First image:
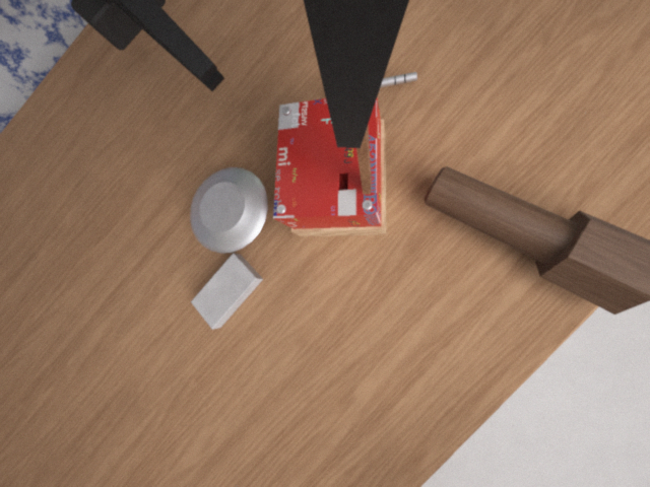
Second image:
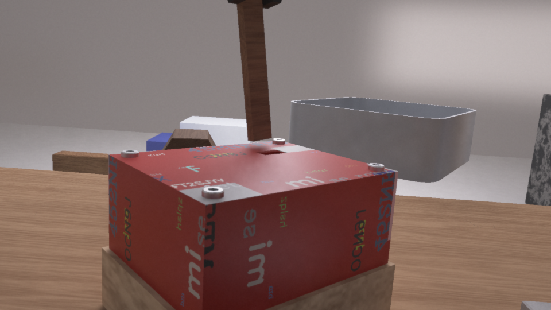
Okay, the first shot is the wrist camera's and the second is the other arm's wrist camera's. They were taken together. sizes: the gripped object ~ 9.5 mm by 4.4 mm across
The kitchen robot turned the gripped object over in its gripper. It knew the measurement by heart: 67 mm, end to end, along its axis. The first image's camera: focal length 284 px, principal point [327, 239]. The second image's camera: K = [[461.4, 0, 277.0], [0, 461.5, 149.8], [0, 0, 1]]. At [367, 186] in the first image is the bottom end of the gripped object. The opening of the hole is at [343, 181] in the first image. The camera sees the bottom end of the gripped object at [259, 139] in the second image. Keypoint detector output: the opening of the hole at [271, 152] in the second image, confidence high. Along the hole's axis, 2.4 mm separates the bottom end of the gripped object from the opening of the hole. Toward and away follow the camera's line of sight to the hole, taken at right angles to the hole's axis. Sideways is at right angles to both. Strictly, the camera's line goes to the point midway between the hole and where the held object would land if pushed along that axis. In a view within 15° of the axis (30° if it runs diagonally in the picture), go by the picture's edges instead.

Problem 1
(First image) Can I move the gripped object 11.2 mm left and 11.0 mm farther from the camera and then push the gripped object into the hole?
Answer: Not yet. Swing the gripped object's top 7° left and 4° closer to the camera, pivoting on its tip. Then make that move, and guide it straight in.
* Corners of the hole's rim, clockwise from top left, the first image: [339, 173], [347, 172], [347, 189], [338, 189]
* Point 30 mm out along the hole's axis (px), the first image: [330, 159]
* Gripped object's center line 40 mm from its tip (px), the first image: [363, 147]
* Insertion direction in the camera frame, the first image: [0.26, 0.16, 0.95]
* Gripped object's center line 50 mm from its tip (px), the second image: [250, 17]
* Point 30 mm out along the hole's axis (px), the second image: [276, 75]
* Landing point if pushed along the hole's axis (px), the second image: [259, 144]
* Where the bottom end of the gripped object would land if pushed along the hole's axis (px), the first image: [367, 188]

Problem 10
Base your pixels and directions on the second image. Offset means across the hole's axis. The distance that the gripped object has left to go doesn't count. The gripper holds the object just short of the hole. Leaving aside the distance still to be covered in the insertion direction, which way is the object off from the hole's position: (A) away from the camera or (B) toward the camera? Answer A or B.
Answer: A

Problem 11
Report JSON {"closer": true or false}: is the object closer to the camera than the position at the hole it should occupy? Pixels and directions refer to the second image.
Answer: {"closer": false}

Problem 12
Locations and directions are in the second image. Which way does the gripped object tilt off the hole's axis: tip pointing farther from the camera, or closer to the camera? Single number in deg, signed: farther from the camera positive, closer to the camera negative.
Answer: 0
